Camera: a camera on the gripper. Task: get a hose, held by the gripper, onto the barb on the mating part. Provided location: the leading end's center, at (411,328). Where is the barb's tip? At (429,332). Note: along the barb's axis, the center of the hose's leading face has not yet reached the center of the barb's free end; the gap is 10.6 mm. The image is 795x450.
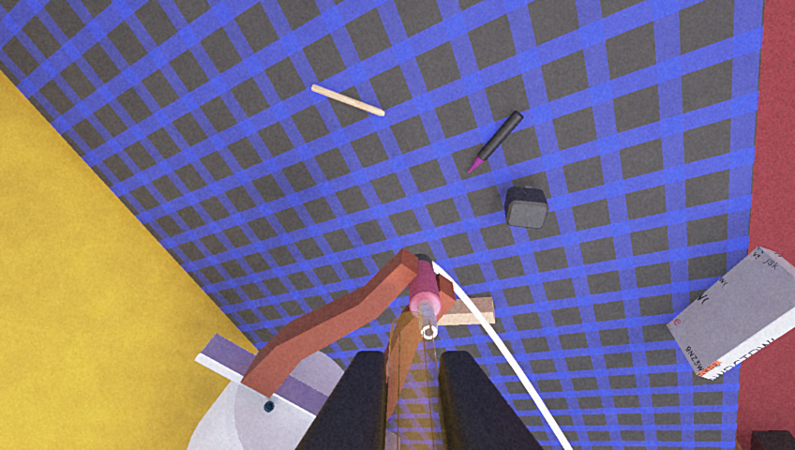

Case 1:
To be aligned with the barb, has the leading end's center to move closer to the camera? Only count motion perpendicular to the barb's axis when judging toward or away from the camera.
No
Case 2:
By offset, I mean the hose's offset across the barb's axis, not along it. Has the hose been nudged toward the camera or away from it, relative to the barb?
Toward it
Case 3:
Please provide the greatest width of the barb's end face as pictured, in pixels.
15
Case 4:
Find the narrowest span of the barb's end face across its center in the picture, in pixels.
13
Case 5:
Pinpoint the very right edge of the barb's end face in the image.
(436,331)
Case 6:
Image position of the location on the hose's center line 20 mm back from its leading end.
(413,383)
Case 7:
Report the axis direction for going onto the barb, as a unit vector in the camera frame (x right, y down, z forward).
[0.00, -0.29, 0.96]
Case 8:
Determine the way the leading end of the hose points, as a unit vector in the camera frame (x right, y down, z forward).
[0.01, -0.29, 0.96]
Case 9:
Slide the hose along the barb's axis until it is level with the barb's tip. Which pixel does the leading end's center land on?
(410,308)
